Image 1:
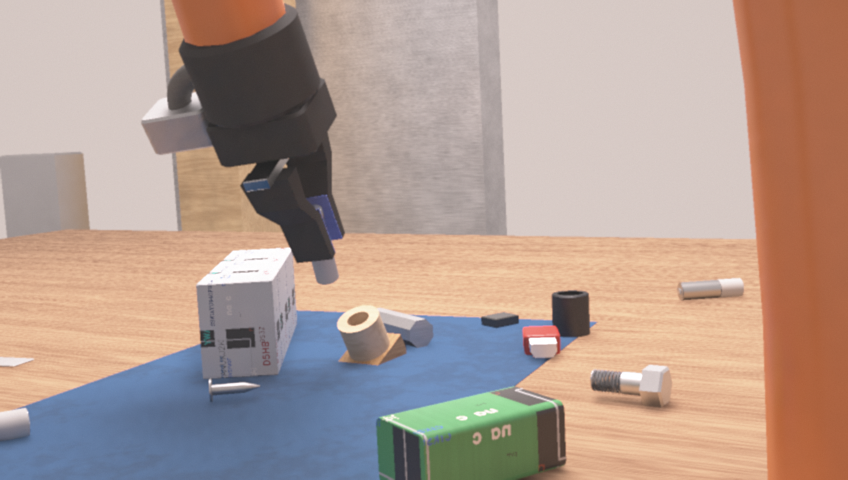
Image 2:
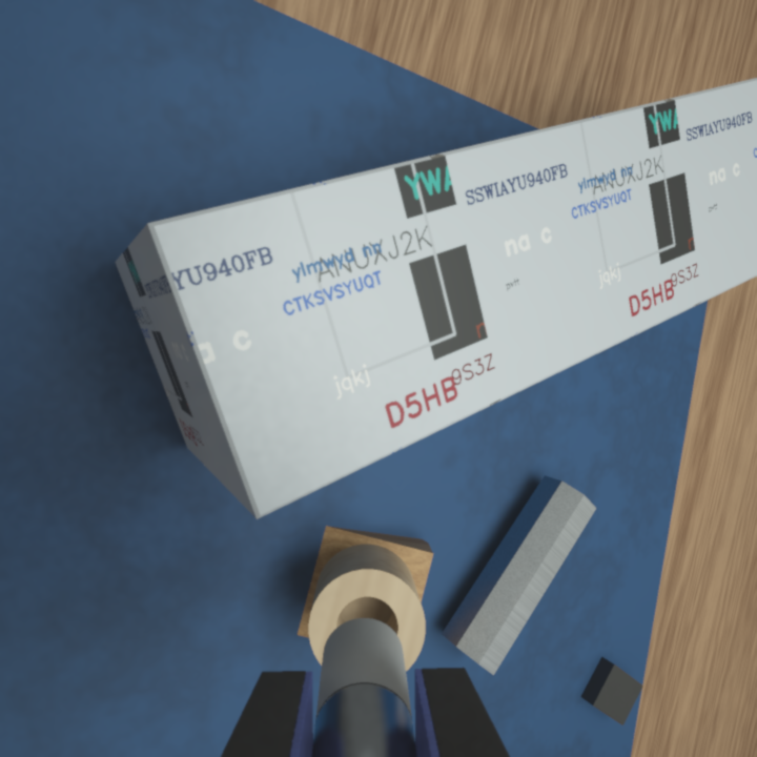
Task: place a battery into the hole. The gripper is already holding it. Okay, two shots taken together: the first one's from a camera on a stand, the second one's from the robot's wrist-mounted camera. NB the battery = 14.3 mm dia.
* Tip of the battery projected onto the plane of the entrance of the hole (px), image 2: [361, 591]
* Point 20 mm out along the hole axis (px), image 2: [369, 667]
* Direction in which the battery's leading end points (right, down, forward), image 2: [-0.03, -0.11, 0.99]
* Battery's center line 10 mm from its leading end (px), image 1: [324, 265]
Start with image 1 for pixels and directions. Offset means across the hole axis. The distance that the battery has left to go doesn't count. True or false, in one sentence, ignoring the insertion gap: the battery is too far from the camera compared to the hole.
True, it is too far from the camera.
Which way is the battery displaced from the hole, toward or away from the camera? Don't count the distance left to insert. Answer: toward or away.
away
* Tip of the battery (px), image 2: [363, 654]
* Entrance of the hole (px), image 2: [367, 628]
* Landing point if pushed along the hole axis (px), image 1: [345, 321]
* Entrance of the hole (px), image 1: [357, 318]
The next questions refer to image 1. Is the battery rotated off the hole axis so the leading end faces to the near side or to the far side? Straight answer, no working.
Far side
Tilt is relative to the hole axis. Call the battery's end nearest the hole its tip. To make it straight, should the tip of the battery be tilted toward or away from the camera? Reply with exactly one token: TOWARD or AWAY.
TOWARD
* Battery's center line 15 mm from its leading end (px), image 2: [363, 711]
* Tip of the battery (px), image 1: [327, 278]
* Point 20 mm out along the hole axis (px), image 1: [347, 293]
